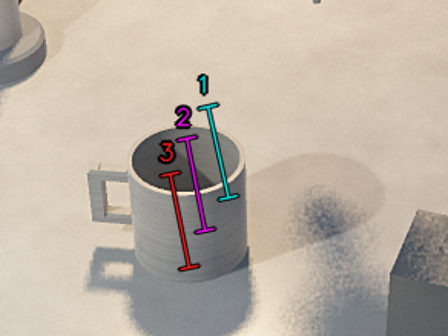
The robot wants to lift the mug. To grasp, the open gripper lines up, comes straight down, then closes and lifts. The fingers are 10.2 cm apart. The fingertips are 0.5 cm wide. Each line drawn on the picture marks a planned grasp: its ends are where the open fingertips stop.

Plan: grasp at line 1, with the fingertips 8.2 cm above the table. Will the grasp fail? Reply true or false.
true
